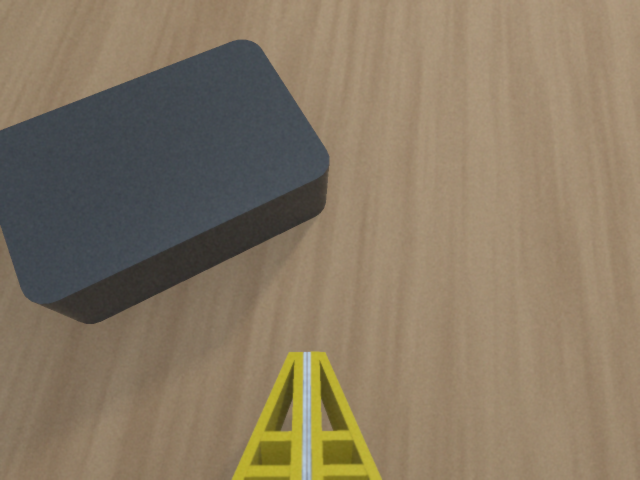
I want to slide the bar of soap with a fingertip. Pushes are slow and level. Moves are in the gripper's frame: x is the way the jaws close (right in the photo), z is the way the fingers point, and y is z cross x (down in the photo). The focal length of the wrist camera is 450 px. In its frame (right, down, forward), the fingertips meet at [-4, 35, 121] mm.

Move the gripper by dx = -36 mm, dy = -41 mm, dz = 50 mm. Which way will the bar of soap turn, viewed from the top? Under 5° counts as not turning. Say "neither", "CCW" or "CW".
CCW
